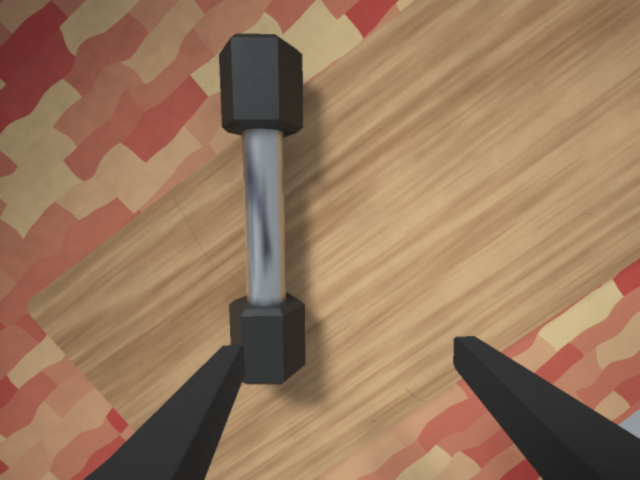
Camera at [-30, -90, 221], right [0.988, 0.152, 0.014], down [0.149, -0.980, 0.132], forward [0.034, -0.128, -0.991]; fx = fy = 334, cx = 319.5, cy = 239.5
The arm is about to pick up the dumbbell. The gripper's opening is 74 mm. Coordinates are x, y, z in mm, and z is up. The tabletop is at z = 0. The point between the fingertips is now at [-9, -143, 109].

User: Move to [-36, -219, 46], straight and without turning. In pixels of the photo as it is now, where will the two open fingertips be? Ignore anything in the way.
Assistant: [205, 422] and [335, 417]

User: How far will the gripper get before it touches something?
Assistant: All the way
